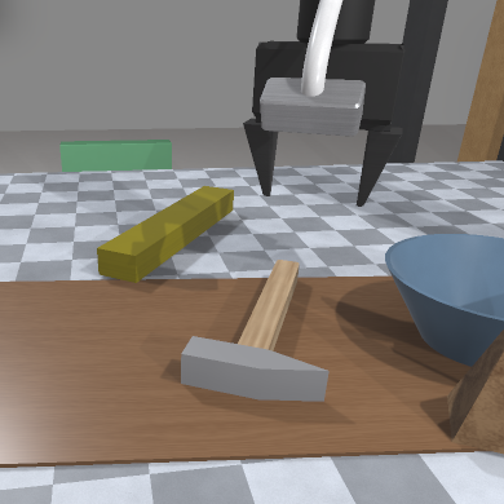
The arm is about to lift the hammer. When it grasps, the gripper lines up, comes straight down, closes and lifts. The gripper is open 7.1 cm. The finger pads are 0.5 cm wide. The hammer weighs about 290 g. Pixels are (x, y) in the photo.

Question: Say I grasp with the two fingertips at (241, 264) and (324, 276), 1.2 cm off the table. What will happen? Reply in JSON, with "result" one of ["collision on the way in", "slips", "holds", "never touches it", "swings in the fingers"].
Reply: {"result": "swings in the fingers"}
